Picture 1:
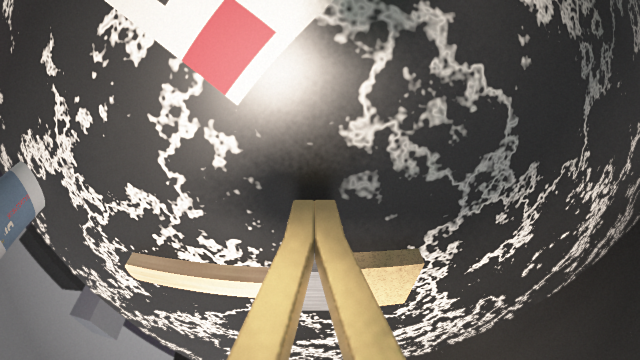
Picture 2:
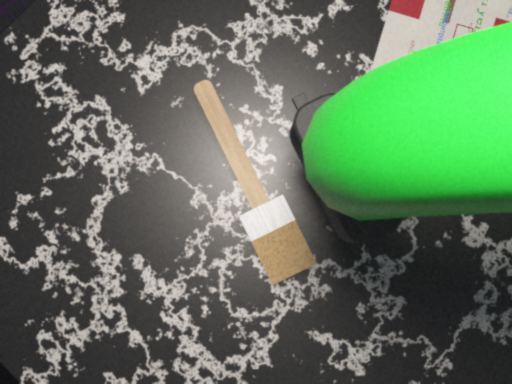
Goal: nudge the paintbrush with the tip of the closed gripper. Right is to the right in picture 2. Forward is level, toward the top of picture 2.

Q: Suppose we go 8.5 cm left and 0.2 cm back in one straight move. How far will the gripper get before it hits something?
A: About 3.3 cm
